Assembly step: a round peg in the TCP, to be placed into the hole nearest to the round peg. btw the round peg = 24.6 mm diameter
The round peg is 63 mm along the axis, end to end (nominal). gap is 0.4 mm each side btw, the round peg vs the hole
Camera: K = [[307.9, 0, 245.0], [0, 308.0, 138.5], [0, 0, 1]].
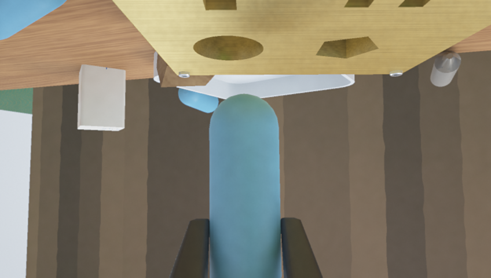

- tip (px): [243, 95]
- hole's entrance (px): [228, 49]
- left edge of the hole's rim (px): [193, 49]
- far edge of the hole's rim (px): [229, 60]
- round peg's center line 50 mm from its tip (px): [245, 237]
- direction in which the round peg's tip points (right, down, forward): [-0.01, -1.00, 0.08]
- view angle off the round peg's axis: 78°
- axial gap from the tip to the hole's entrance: 16.7 mm
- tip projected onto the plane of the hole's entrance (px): [243, 49]
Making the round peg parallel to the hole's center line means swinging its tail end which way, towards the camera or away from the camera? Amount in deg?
away, 1°
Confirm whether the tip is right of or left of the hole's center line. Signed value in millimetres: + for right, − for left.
5.5
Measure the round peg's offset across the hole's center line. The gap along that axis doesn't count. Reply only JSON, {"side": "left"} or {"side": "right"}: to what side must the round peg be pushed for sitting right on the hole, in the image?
{"side": "left"}
